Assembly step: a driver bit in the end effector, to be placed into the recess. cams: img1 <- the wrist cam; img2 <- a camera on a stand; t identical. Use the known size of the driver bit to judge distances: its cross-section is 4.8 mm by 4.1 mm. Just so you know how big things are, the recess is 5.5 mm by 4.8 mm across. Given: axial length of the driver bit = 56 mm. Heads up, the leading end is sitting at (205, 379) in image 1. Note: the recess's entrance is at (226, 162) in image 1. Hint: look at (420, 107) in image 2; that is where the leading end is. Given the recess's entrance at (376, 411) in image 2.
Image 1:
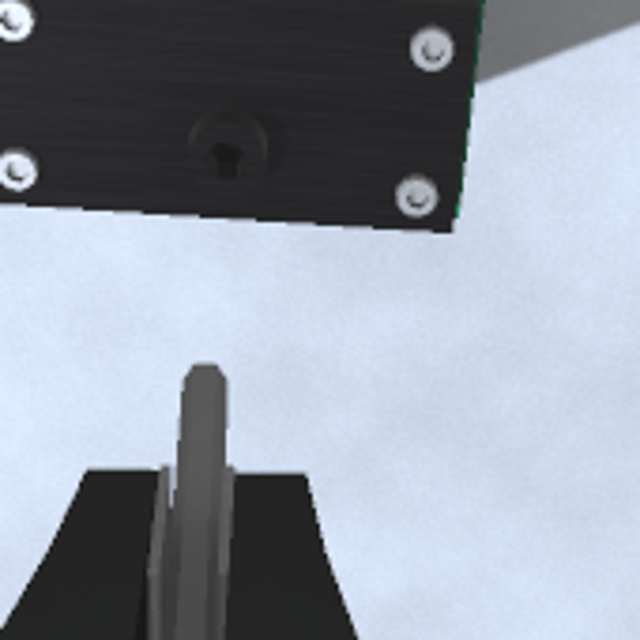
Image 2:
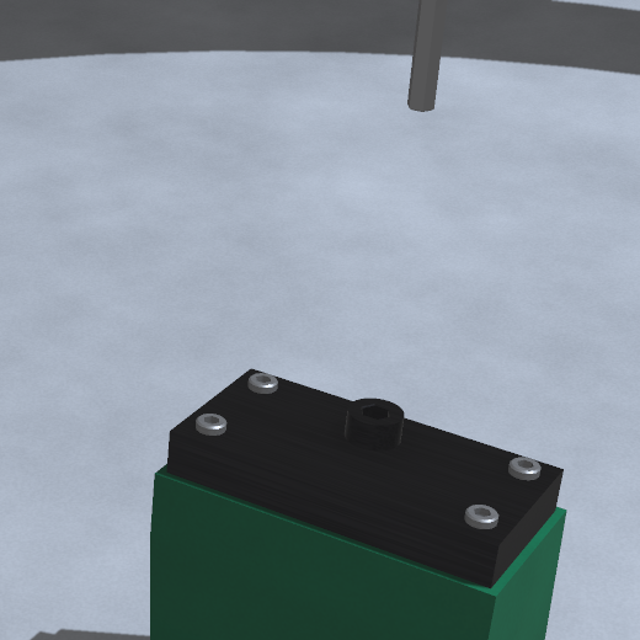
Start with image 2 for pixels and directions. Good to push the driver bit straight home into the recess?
Not yet. Turn the driver bit 2° clockwise, as seen from its back end. Then guide it straight in.
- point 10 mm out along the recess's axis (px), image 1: (224, 193)
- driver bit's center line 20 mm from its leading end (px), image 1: (200, 479)
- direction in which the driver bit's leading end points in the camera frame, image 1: [-0.05, -0.57, 0.82]
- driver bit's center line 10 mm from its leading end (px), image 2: (427, 48)
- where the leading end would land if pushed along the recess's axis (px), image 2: (377, 412)
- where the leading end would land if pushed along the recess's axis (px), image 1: (224, 162)
